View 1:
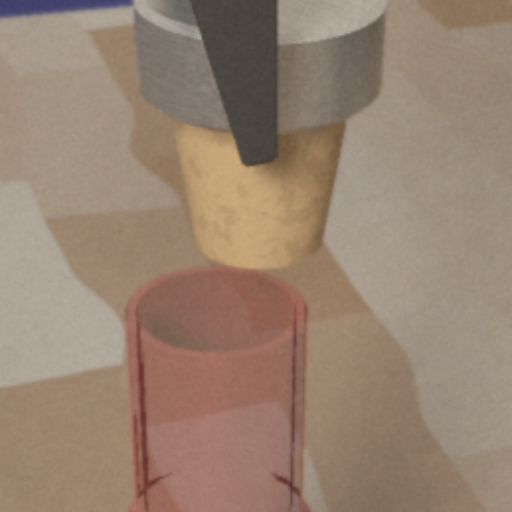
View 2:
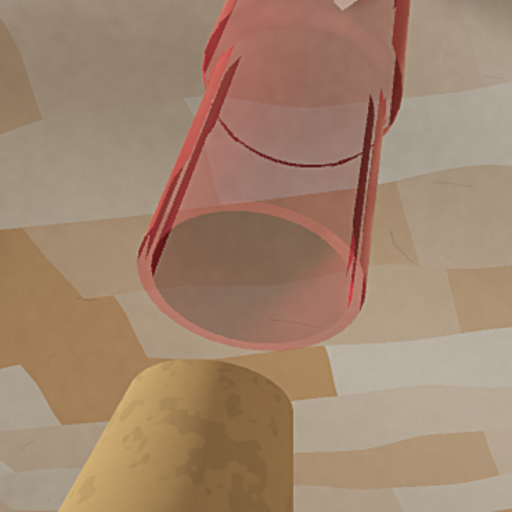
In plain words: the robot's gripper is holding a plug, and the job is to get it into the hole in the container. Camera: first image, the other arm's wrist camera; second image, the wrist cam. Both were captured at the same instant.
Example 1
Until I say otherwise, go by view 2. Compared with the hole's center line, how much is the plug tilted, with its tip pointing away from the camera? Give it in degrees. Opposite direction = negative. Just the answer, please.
0
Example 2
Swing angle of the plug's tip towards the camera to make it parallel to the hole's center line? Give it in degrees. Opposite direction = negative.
0
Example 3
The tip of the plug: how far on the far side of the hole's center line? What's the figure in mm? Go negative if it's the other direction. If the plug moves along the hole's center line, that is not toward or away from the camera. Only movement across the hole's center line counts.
6.3
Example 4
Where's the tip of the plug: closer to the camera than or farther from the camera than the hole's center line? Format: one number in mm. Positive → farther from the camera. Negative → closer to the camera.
6.3
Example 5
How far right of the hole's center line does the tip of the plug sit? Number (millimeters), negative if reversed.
-1.0
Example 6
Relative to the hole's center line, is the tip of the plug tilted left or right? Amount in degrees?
0 degrees
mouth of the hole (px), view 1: [216, 309]
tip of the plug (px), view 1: [258, 238]
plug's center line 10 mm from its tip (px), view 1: [259, 171]
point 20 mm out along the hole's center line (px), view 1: [214, 182]
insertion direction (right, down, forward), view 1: [-0.01, 0.83, 0.56]
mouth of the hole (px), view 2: [253, 282]
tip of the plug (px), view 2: [211, 407]
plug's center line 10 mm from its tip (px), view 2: [188, 497]
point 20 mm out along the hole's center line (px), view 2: [212, 441]
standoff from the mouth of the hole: 12.7 mm
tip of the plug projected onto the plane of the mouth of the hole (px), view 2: [236, 314]
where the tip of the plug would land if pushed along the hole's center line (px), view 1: [258, 318]
